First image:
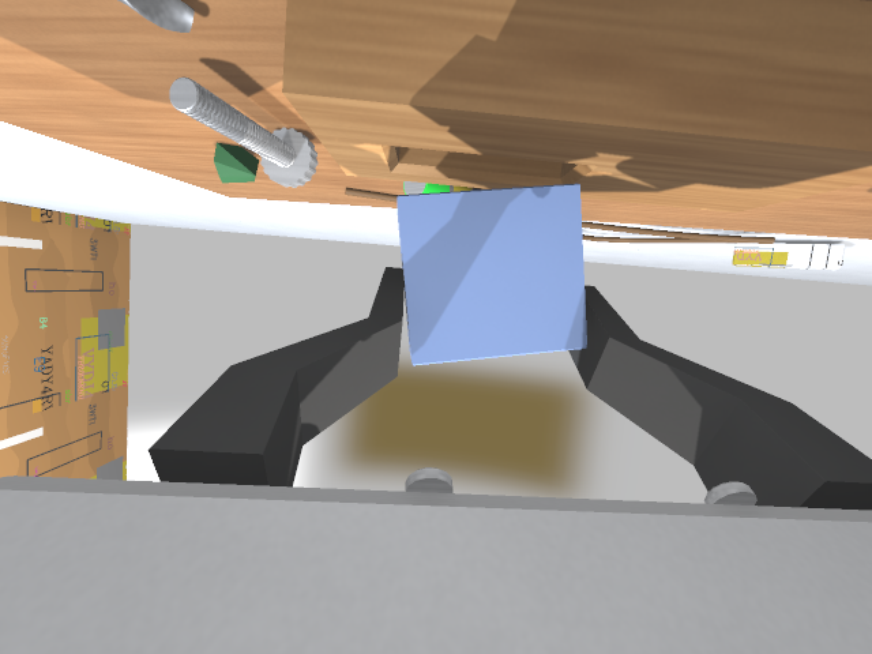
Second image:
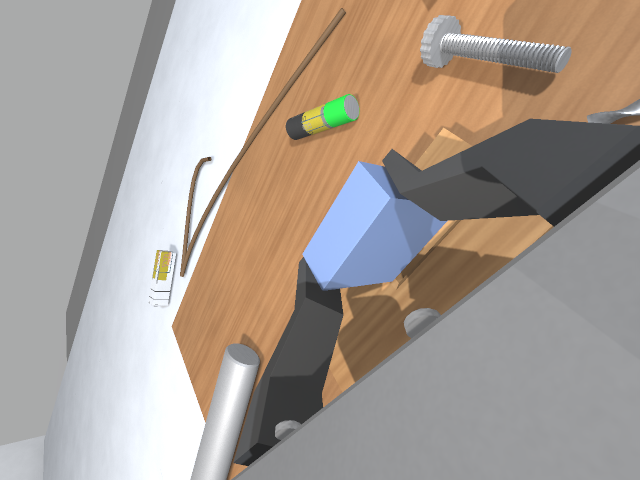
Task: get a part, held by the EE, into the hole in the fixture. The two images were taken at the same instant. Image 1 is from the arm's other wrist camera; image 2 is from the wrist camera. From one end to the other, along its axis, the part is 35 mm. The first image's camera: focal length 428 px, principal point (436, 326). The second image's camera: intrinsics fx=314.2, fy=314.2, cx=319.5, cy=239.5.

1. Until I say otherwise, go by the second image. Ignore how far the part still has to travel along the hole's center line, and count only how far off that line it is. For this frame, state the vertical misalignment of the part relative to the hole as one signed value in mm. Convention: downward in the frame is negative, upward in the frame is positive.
-1.2 mm
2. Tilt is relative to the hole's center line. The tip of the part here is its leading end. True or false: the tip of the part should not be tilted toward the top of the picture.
True
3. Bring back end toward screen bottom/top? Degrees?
Toward screen top, 8.8°
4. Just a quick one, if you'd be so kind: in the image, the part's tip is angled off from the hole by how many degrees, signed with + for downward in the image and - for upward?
-8.8°
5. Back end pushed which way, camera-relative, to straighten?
Toward the camera.
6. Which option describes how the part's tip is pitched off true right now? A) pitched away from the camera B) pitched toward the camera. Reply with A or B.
B
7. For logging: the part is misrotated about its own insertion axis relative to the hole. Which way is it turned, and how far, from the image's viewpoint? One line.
clockwise 4.4 degrees
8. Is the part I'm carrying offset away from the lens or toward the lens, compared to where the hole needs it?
It's offset toward the lens.
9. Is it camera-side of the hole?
Yes.
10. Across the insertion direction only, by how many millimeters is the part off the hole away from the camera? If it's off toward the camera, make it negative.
-2.2 mm
